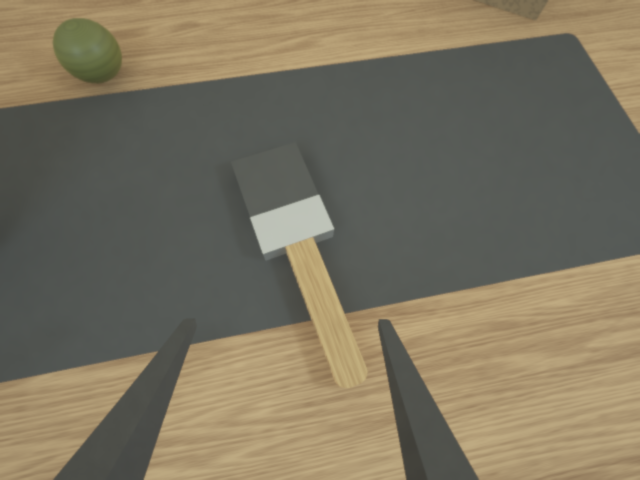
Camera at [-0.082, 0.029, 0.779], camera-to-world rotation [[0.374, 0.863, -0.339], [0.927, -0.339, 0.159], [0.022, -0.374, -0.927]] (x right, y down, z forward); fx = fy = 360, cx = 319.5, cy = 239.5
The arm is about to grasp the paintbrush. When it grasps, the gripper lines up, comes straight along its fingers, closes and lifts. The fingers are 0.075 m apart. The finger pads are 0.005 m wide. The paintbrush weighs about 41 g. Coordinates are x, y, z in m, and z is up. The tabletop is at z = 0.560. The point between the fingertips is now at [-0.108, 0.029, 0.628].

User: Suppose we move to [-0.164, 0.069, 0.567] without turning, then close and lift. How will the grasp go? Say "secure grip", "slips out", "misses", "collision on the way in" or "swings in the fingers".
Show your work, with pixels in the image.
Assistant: Open fingertips: [264, 231] and [381, 232]
Their height above the table: 0.007 m
Way in: a finger hits the paintbrush at [259, 243].
Answer: collision on the way in

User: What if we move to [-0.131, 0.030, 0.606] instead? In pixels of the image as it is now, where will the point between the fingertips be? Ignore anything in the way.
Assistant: [277, 285]

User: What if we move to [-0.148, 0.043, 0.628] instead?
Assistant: [286, 229]

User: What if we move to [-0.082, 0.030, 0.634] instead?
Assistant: [314, 384]

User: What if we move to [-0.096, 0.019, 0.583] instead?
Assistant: [283, 366]

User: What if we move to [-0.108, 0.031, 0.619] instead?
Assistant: [292, 324]

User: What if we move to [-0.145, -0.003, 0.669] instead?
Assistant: [149, 233]

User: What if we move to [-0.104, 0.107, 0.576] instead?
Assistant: [423, 293]
